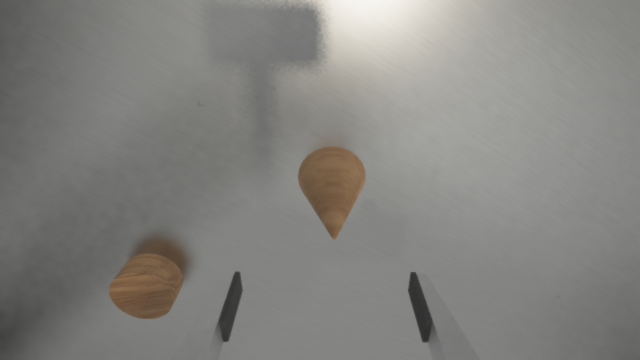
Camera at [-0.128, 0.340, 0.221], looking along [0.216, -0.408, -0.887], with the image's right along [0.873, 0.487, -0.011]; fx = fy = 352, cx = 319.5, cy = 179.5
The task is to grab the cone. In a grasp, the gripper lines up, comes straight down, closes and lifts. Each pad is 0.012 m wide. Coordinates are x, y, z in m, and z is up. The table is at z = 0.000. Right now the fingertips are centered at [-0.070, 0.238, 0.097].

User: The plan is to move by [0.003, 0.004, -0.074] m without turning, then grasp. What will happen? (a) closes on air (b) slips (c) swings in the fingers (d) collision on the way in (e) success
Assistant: e

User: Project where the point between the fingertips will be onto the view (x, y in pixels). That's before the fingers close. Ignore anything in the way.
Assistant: [332, 196]
